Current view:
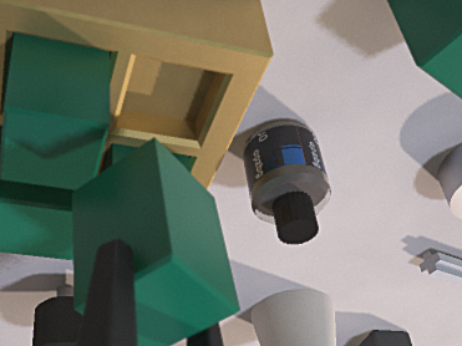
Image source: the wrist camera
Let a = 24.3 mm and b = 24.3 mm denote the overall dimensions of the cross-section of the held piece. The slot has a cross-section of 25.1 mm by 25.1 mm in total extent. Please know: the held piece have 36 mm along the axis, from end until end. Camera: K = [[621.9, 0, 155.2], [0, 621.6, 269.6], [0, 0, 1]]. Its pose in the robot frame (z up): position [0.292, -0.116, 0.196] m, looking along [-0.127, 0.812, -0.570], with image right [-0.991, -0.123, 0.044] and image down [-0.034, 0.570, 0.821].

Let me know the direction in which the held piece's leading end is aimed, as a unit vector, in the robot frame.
[0.04, 0.11, -0.99]
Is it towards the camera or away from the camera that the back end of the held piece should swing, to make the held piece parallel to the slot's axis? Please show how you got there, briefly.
Leading end at (144, 192)
30 mm back along its center line: (156, 289)
If it were straight, that would be at (149, 298)
The difference has a component of 7.5 px towards the camera
At about 2.56 px/mm, that's 7.5 / 2.56 = 2.9 mm
Its back end leans asin(2.9 / 30) = 6° that way, so its leading end points away from the camera
Final answer: away
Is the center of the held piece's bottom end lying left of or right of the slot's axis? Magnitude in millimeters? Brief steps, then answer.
Leading end at (144, 192), slot at (169, 105)
Gap along the axis ≈ 37.0 mm
Pushed straight in, it lands at (139, 91)
Its miss has a component of 28.2 px left
Scale that way ≈ 3.61 px/mm
Offset = 28.2 / 3.61 = 7.8 mm
Final answer: left, 7.8 mm
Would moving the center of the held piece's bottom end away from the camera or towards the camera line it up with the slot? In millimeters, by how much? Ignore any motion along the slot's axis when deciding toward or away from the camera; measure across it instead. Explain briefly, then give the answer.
Leading end at (144, 192), slot at (169, 105)
Gap along the axis ≈ 37.0 mm
Pushed straight in, it lands at (139, 91)
Its miss has a component of 16.1 px towards the camera
Scale that way ≈ 2.88 px/mm
Offset = 16.1 / 2.88 = 5.6 mm
Final answer: away, 5.6 mm
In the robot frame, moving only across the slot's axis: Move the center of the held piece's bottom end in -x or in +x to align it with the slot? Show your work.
Move right ≈ 7.8 mm, along [-0.98, -0.17, 0.00]
Move away from the camera ≈ 5.6 mm, along [-0.17, 0.98, 0.00]
x: 7.8 × -0.98 + 5.6 × -0.17 = -8.6 mm
Final answer: -x
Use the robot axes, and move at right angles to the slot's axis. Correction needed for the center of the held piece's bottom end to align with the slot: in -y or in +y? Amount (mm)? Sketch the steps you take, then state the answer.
Move right ≈ 7.8 mm, along [-0.98, -0.17, 0.00]
Move away from the camera ≈ 5.6 mm, along [-0.17, 0.98, 0.00]
y: 7.8 × -0.17 + 5.6 × 0.98 = 4.2 mm
Final answer: +y, 4.2 mm
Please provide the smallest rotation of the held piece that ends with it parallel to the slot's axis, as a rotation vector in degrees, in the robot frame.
[-6, 2, 0]
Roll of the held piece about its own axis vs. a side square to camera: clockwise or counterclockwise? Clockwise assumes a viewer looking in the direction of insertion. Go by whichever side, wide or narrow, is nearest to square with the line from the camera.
counterclockwise
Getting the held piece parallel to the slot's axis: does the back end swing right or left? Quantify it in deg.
left, 3°
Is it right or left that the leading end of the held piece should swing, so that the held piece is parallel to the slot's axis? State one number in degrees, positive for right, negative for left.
3
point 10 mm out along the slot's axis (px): (171, 129)
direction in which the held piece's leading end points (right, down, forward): [-0.10, -0.76, 0.65]
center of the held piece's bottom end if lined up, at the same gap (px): (177, 205)
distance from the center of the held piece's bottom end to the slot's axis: 9.6 mm
